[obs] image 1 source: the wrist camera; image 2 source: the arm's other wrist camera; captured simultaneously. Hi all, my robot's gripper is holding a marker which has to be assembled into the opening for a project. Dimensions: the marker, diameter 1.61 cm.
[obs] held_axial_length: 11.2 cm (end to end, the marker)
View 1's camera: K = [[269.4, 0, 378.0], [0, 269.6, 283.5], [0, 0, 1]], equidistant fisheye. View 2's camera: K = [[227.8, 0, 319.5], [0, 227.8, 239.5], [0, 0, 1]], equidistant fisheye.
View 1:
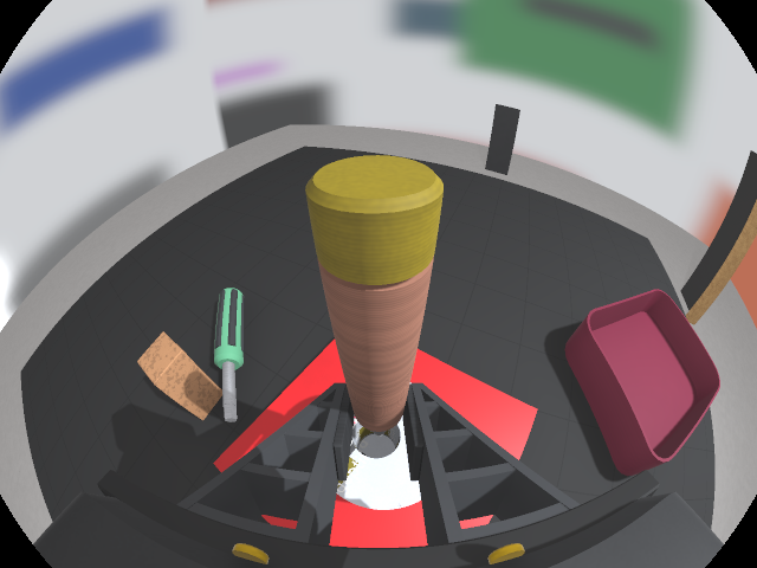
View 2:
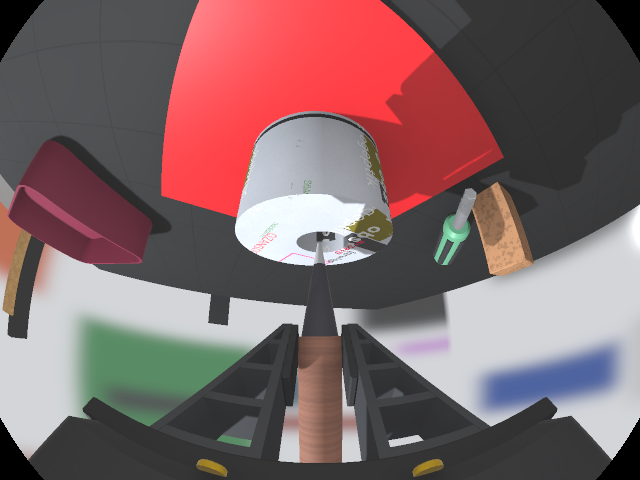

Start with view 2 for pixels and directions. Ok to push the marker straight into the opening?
Yes. It's lined up and straight, so push it straight in.

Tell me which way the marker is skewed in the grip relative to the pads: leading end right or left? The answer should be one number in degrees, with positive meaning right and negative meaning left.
-0.4
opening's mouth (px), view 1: (376, 435)
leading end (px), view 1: (379, 435)
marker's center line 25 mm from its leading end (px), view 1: (378, 419)
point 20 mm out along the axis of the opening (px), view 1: (376, 423)
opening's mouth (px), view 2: (322, 243)
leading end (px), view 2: (319, 243)
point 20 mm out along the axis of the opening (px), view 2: (322, 289)
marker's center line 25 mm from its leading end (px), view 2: (319, 302)
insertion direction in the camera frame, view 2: [0.00, -0.91, 0.42]
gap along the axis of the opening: 0 mm
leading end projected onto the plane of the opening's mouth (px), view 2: (319, 243)
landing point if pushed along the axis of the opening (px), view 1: (379, 435)

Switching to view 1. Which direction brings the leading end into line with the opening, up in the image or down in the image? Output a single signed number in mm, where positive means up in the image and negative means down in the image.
0
